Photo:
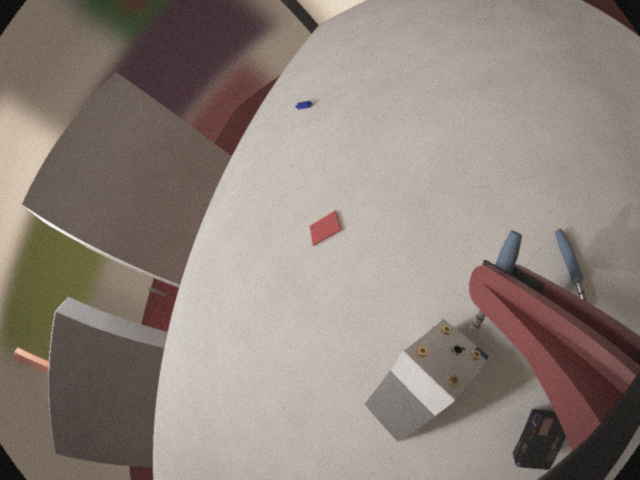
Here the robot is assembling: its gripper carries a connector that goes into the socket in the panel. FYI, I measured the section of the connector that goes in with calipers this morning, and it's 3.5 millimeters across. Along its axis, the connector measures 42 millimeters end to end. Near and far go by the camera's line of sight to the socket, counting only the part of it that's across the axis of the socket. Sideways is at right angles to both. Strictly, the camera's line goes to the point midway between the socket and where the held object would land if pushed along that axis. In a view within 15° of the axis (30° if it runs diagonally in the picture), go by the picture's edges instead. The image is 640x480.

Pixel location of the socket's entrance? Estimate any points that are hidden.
(458, 349)
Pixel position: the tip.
(471, 332)
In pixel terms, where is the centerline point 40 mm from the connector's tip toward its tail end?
(514, 238)
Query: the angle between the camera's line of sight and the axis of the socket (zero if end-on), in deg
45 degrees
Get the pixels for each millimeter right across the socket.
2.3
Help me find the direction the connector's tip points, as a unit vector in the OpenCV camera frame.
[-0.07, 0.91, 0.41]
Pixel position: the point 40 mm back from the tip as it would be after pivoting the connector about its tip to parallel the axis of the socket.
(523, 245)
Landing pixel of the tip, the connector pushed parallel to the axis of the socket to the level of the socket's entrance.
(461, 346)
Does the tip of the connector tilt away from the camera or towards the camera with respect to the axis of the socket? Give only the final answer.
Towards
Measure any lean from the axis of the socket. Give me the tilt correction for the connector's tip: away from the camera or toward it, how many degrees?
Away from the camera, 4°
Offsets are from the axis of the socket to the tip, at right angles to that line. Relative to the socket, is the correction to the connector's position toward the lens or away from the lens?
Toward the lens
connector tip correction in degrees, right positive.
-5
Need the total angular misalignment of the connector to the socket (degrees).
7 degrees
